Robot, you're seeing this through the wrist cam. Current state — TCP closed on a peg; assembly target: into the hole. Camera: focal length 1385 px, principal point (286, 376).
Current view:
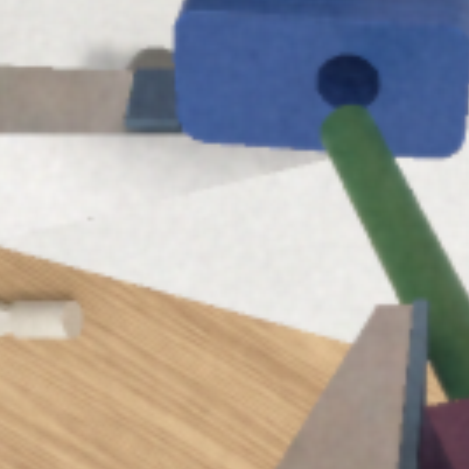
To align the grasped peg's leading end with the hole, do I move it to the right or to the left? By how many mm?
Left, 0.4 mm
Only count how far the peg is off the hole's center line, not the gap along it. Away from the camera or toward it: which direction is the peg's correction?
Toward the camera.
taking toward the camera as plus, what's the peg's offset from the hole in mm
-2.3 mm
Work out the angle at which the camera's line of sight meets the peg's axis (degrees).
37°
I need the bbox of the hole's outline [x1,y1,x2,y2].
[316, 54, 380, 110]
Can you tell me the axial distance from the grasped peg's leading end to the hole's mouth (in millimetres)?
4.1 mm
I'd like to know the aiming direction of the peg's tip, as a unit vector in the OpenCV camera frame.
[-0.25, -0.67, 0.70]
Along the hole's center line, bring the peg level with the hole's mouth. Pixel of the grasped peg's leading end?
(348, 102)
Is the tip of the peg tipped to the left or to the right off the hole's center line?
Left
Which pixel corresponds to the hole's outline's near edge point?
(352, 54)
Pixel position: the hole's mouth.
(348, 83)
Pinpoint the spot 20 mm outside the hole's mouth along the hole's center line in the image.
(328, 200)
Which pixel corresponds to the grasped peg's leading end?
(344, 125)
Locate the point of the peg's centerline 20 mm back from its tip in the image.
(406, 246)
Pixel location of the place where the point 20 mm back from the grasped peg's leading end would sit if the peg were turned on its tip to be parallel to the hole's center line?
(324, 249)
